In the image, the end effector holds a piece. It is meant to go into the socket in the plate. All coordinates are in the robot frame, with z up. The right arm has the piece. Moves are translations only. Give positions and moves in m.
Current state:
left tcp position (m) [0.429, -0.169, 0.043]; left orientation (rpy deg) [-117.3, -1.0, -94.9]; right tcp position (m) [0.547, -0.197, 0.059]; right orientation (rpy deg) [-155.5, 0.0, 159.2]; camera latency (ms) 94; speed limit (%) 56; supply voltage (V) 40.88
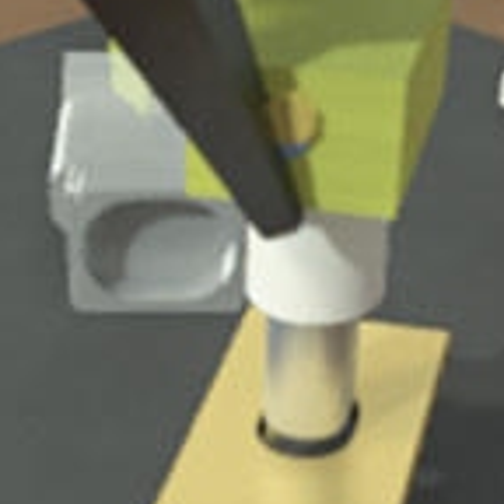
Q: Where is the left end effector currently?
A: [0.429, -0.169, 0.043]
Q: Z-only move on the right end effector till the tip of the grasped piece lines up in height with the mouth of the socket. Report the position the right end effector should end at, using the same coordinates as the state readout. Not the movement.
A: [0.547, -0.197, 0.057]
